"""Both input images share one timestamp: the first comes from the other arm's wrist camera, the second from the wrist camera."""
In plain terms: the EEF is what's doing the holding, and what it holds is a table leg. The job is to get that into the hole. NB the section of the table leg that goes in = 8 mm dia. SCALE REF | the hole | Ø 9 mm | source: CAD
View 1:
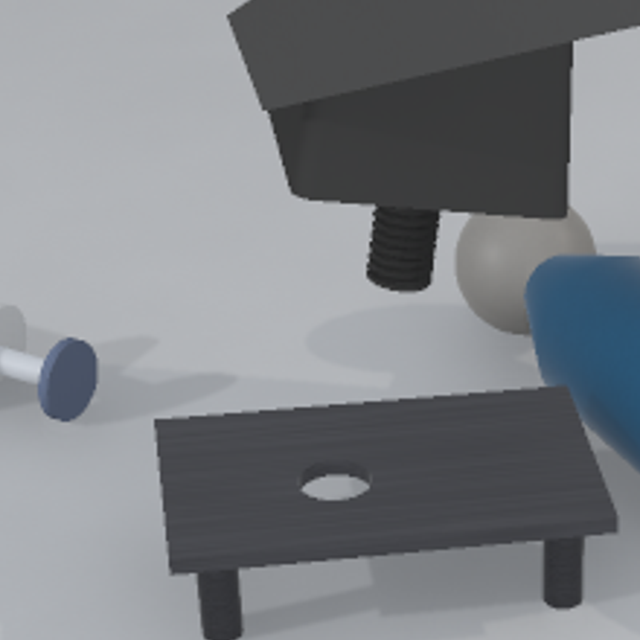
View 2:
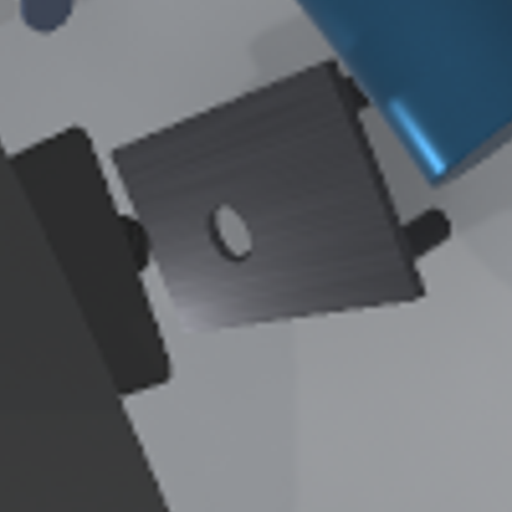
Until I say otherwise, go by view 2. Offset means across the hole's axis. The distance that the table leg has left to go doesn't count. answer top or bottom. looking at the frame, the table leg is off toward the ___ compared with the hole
top
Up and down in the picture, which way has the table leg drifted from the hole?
Up
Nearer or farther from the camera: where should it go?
farther
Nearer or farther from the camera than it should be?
nearer
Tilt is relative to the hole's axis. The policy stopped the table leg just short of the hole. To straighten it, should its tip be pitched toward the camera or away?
Its tip should be pitched toward the camera.
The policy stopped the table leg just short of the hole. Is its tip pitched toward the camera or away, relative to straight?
Its tip is pitched away from the camera.
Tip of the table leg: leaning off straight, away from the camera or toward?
Away
